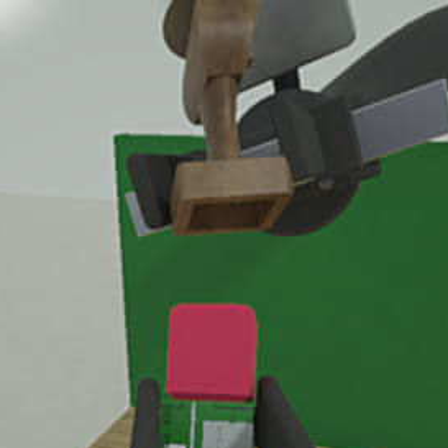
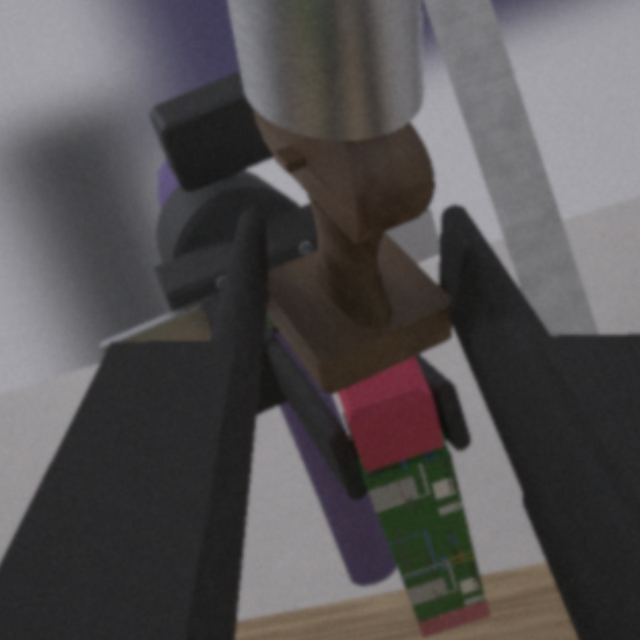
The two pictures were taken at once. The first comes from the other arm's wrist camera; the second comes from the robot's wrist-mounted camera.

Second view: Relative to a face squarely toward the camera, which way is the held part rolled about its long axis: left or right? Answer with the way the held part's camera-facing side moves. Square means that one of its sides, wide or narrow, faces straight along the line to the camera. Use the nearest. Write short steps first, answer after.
Across its leading end, its midline runs from (293, 351) to (416, 295)
Square to the camera, that would run from (286, 329) to (427, 315)
So it's rolled about 25° right
=> Right
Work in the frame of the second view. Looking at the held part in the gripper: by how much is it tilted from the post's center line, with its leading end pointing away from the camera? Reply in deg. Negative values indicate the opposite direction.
-2
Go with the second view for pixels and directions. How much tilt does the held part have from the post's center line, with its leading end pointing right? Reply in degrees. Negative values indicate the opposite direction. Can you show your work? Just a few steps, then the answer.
Leading end at (356, 322)
50 mm back along its center line: (331, 100)
If it were straight, that would be at (290, 116)
The difference has a component of 43.8 px right
At about 6.32 px/mm, that's 43.8 / 6.32 = 6.9 mm
Its tail end leans asin(6.9 / 50) = 8° that way, so its leading end points left
=> -8
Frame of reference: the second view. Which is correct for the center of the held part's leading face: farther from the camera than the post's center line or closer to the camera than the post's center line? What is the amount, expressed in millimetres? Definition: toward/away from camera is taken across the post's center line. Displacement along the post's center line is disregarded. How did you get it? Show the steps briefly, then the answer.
The second view: leading end at (356, 322), post at (375, 372)
The first view: leading end at (229, 216), post at (216, 311)
Let g be the gap along the axis, d the offset away from the second view's camera, and s the offset to the right in the second view
s ≈ -0.9 mm
In the second view it looks 10.5 mm out along the axis: 0.63 g + 0.77 d = 10.5
In the first view it looks 24.7 mm out along the axis: 0.98 g + 0.19 d - 0.03 s = 24.7
Solving: g = 26.8 mm, d = -8.3 mm
=> Closer, 8.3 mm
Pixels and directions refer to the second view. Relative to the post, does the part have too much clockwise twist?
No.
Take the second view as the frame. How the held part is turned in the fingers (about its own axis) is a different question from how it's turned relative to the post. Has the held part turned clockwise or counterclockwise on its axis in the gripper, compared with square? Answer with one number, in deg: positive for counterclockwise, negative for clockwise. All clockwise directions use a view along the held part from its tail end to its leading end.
+26
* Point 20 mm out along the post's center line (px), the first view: (220, 231)
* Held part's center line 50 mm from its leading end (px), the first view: (211, 34)
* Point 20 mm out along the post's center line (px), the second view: (357, 314)
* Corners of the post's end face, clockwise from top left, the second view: (334, 359), (398, 337), (419, 387), (352, 410)
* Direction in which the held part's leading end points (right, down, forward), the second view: [0.14, 0.76, 0.63]
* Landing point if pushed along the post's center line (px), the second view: (381, 403)
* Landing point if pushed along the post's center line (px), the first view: (224, 317)
